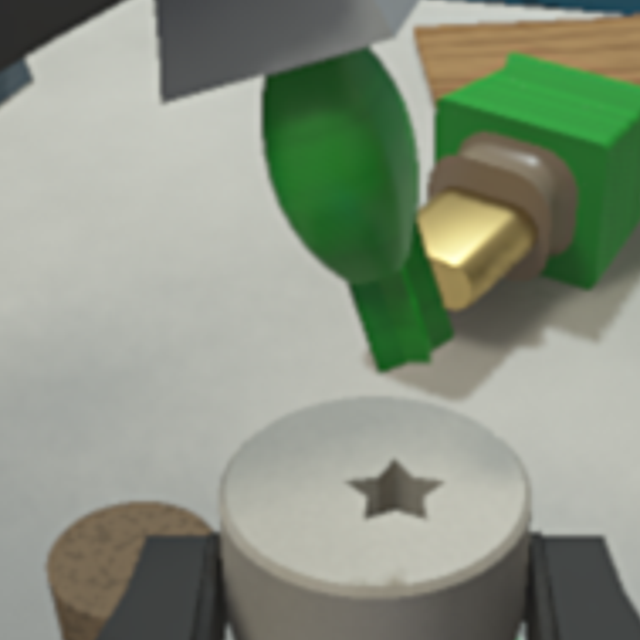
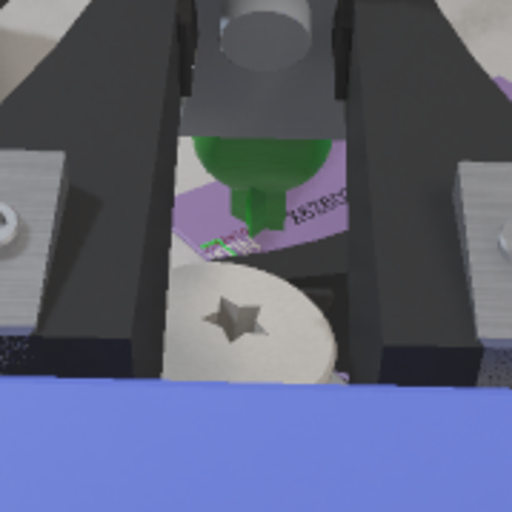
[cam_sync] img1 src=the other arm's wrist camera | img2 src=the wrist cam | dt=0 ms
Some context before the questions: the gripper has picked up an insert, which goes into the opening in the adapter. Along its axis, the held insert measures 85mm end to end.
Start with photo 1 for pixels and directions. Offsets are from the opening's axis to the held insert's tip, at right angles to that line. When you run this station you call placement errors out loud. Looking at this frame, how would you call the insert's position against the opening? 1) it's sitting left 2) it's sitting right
2
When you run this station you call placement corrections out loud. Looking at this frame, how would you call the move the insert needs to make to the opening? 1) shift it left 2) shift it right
1
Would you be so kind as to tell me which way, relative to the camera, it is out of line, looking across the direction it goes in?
Toward the camera
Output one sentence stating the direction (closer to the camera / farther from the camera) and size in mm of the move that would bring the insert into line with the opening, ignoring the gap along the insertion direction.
Move it 0.7 mm farther from the camera.
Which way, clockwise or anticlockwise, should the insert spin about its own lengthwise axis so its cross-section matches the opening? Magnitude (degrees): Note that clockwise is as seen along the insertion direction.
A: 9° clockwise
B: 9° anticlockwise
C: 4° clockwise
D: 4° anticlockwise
B
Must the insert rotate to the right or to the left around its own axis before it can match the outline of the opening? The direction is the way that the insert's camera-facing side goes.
Right
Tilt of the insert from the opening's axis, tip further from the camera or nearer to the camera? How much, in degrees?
Nearer, 12°
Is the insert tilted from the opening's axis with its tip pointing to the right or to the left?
Right
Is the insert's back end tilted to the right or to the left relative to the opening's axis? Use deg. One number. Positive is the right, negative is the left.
-18
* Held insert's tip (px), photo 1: (411, 353)
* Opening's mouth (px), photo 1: (395, 491)
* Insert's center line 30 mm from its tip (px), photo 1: (302, 31)
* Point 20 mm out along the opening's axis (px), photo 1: (396, 318)
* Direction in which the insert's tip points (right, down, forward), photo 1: [0.31, 0.86, 0.40]
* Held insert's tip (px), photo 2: (260, 216)
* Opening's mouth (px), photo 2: (236, 319)
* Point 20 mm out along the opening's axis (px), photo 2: (260, 201)
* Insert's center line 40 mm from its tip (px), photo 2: (265, 17)
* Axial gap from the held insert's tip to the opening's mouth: 16.7 mm
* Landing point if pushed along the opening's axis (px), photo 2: (240, 313)
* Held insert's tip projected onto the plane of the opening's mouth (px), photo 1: (409, 496)
